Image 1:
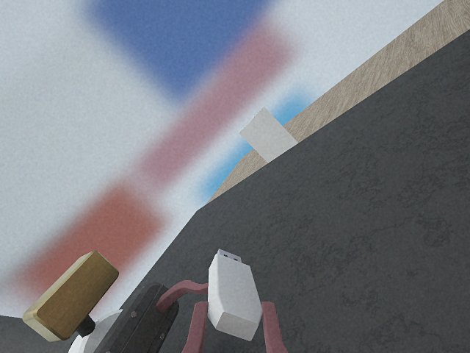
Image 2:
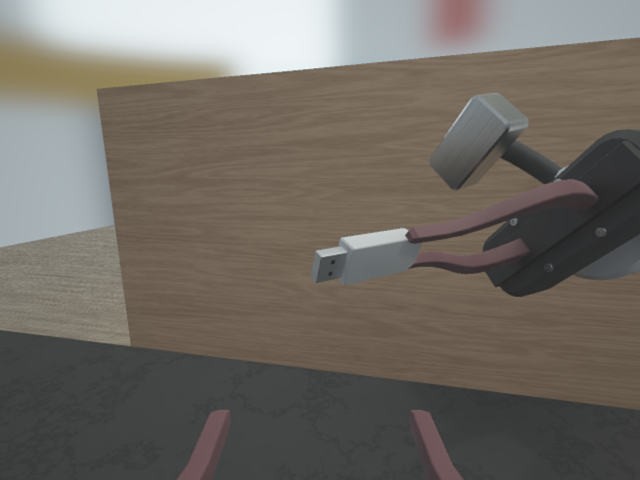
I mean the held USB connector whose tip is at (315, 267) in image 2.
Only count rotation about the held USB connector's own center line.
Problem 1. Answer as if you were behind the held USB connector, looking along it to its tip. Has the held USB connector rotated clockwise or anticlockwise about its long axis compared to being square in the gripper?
Clockwise
